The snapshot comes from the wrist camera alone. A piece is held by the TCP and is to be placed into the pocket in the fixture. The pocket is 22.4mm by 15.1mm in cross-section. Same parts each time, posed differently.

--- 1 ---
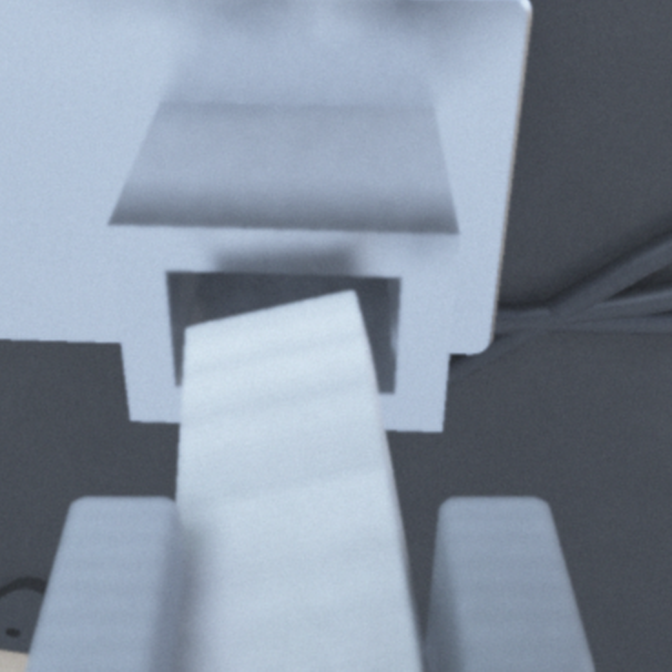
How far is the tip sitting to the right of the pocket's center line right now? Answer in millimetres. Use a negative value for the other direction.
-0.4
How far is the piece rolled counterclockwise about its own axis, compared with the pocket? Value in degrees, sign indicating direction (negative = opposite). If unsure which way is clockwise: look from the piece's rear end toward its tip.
12.4

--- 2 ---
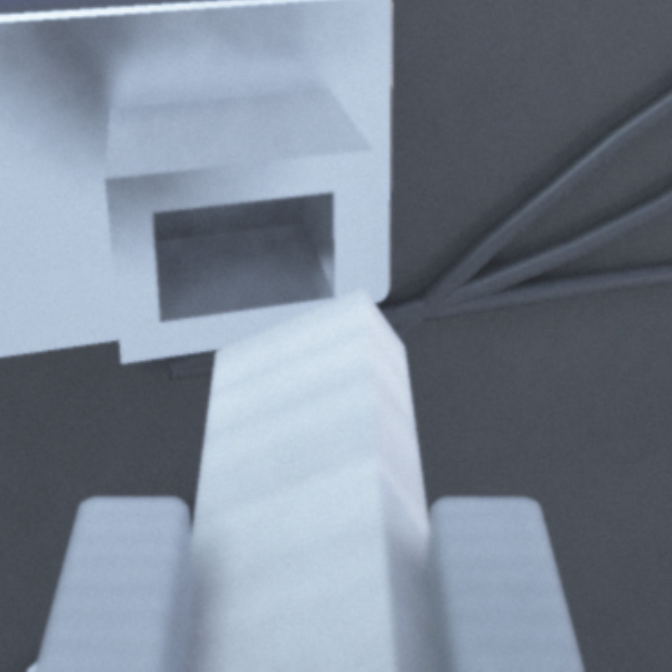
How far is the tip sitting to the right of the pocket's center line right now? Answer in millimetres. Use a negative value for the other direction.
3.9
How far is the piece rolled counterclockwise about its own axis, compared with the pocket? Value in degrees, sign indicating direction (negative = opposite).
29.6

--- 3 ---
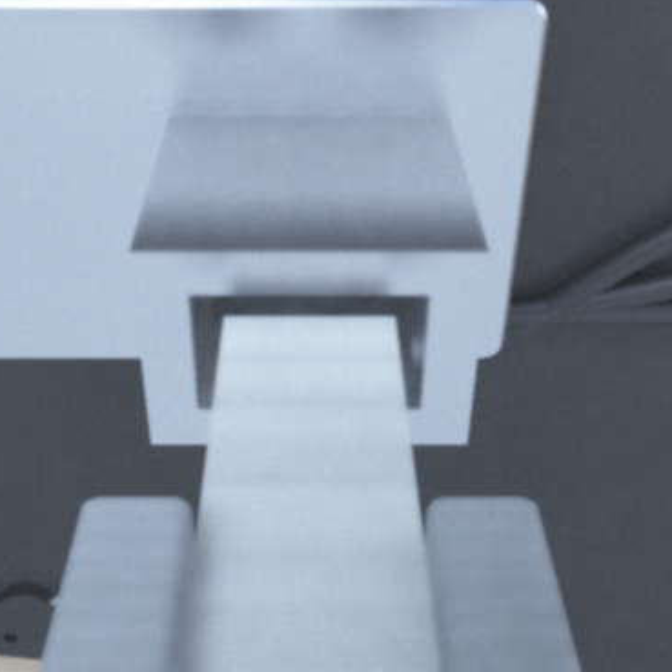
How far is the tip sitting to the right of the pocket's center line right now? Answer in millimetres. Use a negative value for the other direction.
0.0
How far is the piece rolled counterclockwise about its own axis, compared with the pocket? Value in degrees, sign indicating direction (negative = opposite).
0.0

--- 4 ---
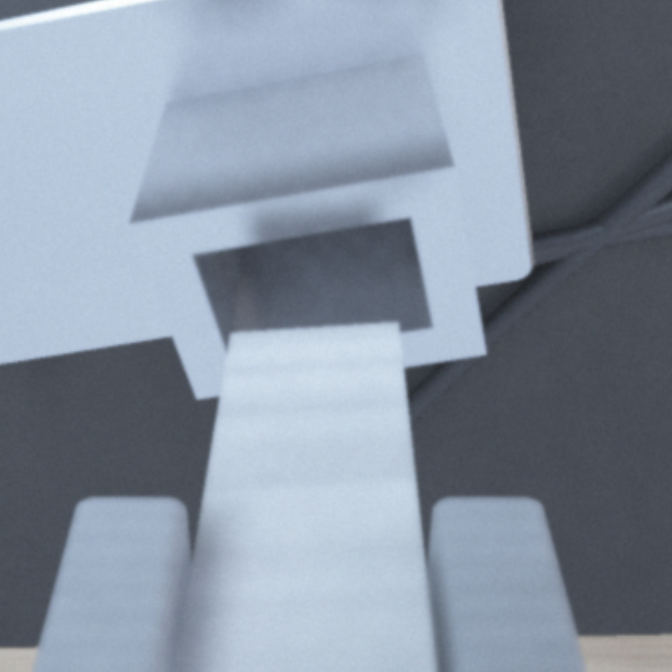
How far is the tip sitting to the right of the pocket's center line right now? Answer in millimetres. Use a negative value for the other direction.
0.2
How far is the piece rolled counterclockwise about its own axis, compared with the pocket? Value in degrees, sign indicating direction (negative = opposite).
-6.3

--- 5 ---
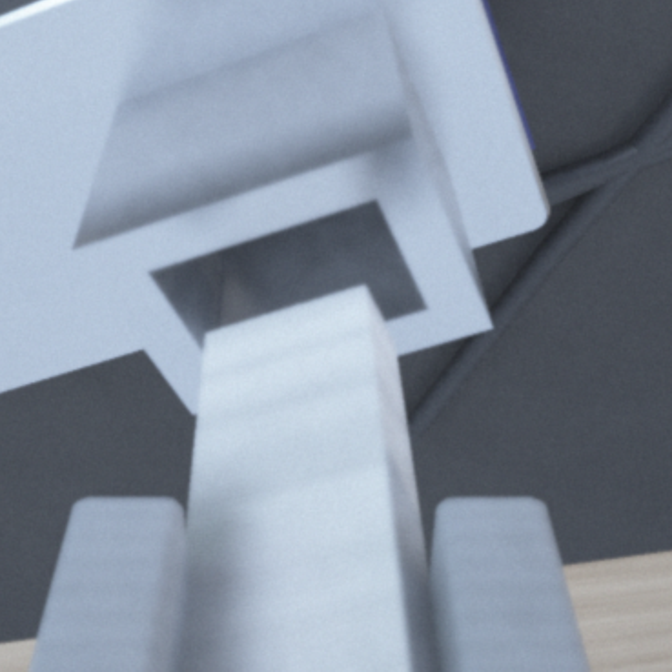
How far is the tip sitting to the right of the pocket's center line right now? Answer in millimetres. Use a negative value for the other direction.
0.8
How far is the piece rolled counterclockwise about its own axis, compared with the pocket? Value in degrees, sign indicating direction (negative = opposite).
0.0

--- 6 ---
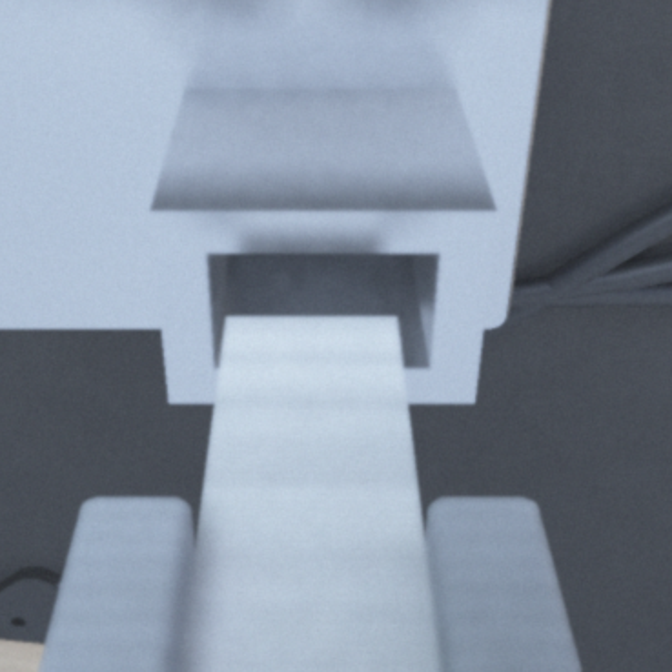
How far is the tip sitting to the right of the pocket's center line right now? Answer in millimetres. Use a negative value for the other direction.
-1.1
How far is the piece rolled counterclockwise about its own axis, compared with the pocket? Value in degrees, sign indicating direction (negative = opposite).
0.0

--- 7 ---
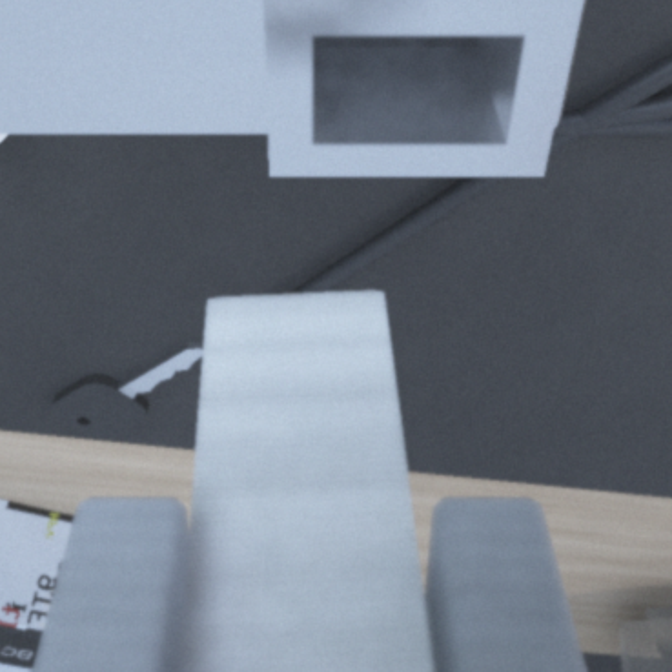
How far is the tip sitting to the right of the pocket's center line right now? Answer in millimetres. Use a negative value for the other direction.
-13.3
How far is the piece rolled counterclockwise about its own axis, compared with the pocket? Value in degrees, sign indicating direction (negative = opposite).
1.2

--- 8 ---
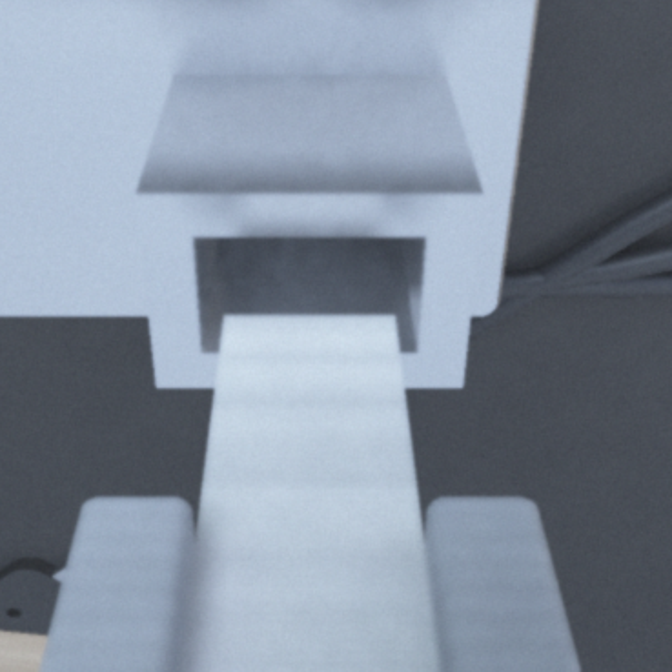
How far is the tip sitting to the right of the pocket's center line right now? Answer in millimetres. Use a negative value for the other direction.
0.0
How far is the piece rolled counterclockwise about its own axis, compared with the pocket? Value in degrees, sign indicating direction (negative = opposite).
0.0
